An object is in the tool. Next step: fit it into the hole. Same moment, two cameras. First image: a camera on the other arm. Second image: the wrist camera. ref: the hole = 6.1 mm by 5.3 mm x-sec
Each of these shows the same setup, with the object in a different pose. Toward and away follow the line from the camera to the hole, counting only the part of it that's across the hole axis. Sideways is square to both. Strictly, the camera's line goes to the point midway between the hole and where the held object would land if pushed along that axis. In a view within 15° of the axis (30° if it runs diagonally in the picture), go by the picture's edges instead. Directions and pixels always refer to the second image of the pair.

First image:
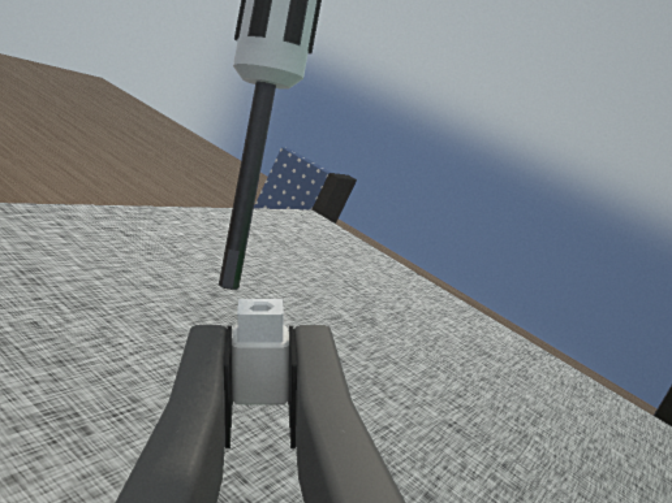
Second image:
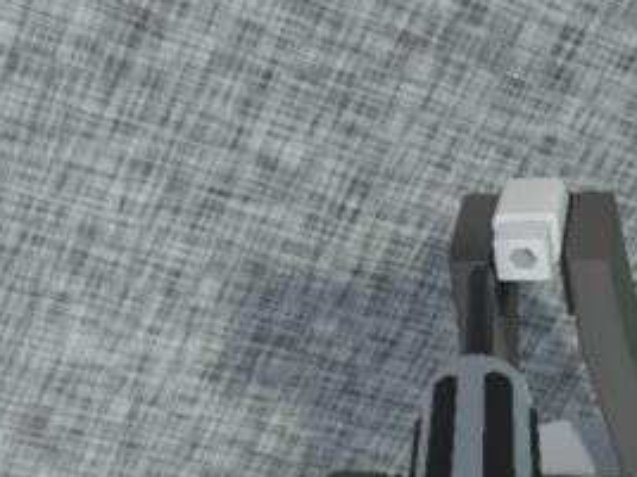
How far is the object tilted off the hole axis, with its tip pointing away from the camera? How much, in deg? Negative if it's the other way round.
14
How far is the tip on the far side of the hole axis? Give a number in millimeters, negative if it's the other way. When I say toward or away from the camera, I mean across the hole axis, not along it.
3.0
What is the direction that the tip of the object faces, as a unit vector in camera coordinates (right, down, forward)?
[0.02, -0.28, 0.96]
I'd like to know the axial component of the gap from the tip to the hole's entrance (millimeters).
5.1 mm

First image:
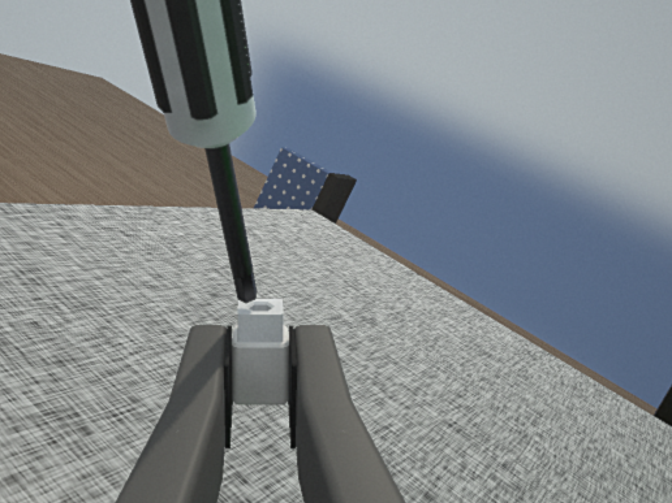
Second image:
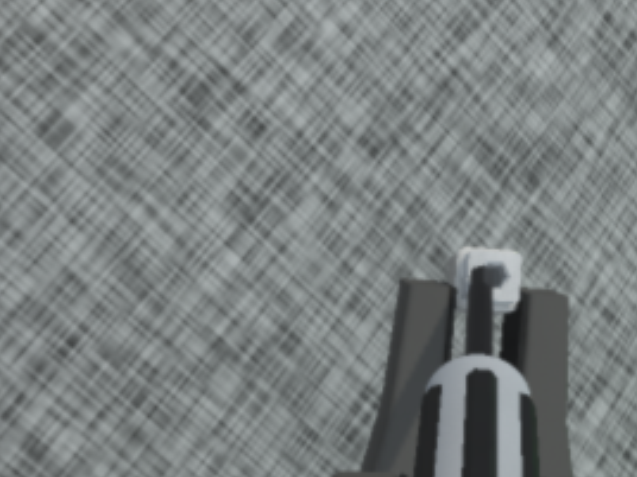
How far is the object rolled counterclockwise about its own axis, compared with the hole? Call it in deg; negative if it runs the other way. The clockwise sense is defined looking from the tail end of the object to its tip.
23
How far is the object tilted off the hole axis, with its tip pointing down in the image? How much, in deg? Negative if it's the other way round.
-28
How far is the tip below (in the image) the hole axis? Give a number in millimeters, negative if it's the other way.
0.2
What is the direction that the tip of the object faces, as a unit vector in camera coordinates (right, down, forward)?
[0.02, -0.28, 0.96]
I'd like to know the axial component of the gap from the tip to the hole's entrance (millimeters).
2.9 mm

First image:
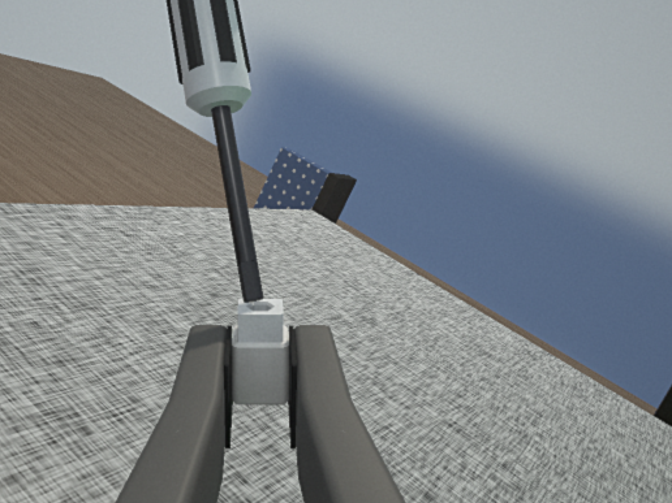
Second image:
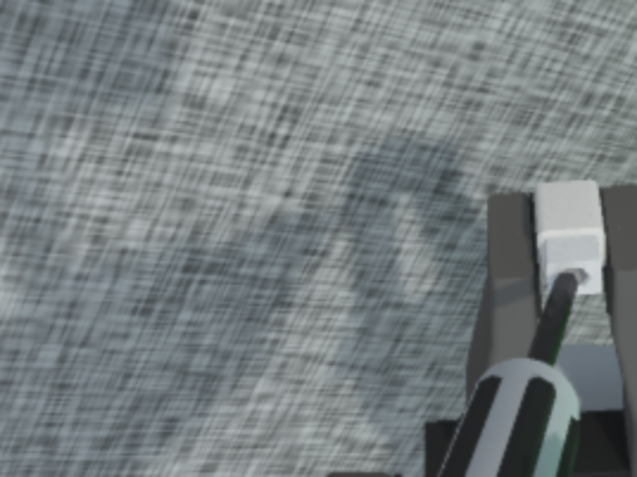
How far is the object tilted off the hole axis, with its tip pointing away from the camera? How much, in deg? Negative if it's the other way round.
26
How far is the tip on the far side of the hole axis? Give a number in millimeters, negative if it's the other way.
-0.5
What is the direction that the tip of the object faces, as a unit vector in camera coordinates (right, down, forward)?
[0.20, -0.27, 0.94]
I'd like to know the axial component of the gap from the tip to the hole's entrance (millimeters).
1.2 mm

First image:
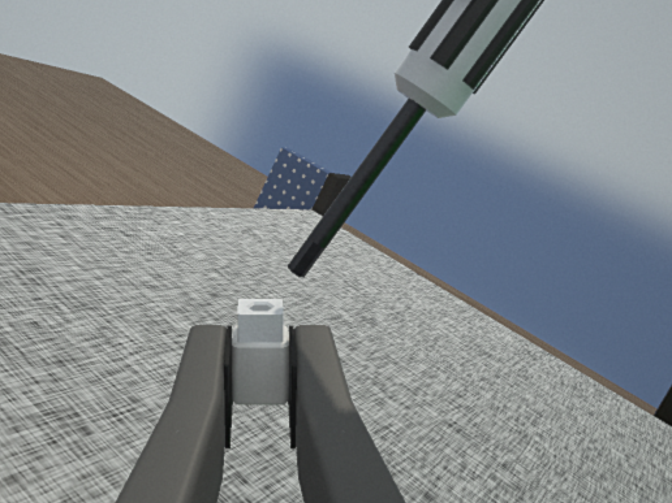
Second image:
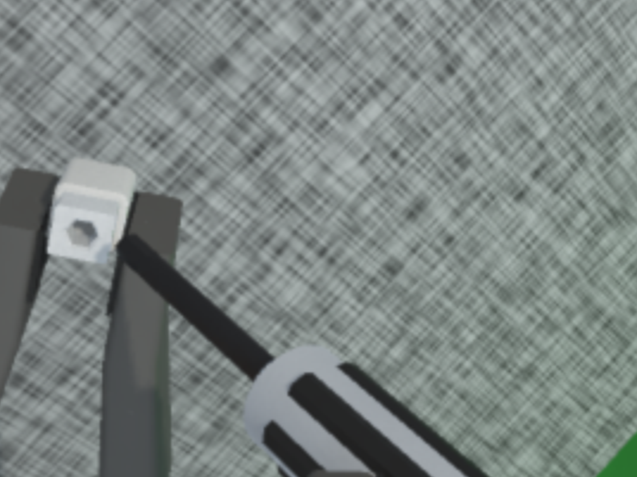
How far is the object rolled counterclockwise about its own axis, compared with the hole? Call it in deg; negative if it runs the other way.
-1
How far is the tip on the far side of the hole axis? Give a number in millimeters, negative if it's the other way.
-4.2
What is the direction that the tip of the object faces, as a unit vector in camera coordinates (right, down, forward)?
[-0.65, -0.37, 0.66]
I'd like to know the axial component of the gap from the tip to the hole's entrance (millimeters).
8.0 mm

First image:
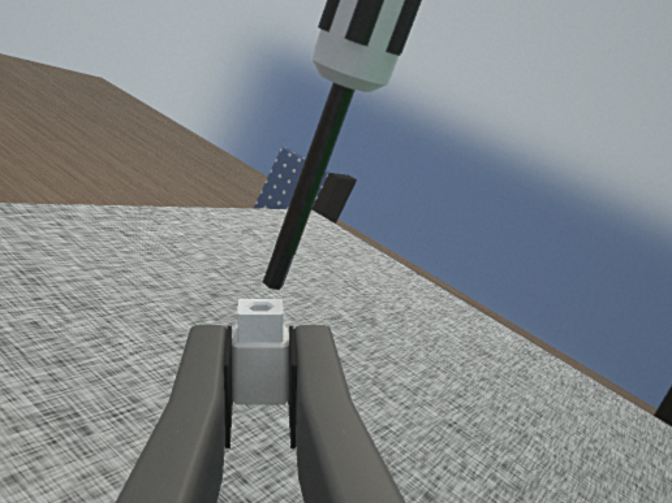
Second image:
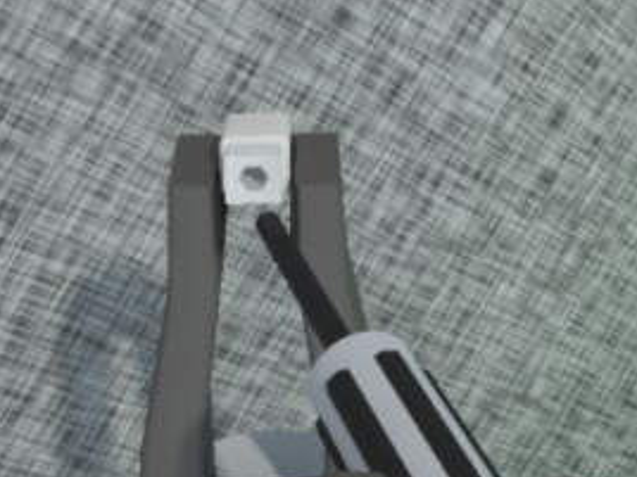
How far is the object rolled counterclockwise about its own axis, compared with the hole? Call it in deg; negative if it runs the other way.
9
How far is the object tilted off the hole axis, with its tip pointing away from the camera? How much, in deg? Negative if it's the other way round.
-4
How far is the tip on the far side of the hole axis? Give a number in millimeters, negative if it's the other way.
5.6
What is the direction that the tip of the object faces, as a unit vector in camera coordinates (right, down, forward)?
[-0.41, -0.41, 0.82]
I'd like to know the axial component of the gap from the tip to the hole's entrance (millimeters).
7.8 mm

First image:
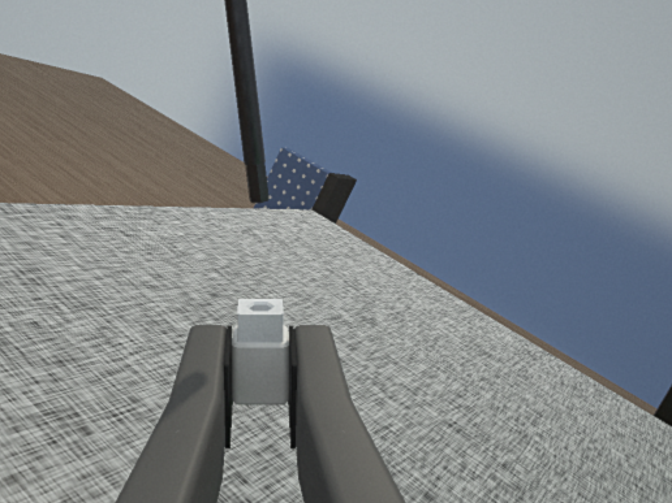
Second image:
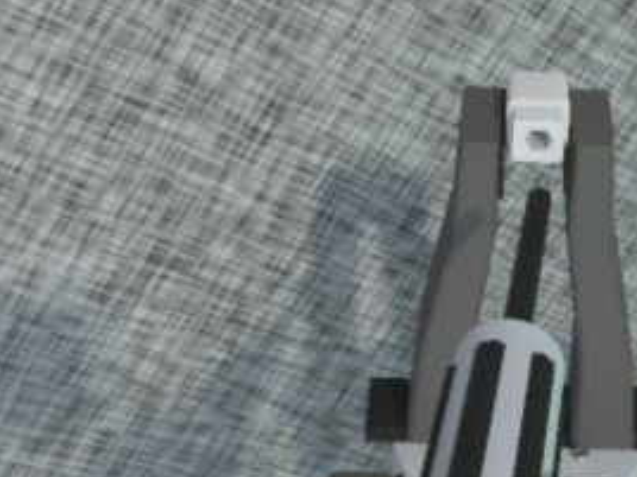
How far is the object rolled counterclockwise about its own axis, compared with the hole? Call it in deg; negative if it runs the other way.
-20
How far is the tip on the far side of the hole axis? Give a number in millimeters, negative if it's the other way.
-1.6
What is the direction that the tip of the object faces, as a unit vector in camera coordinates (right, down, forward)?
[0.14, -0.46, 0.88]
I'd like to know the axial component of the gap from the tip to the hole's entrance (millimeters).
27.5 mm
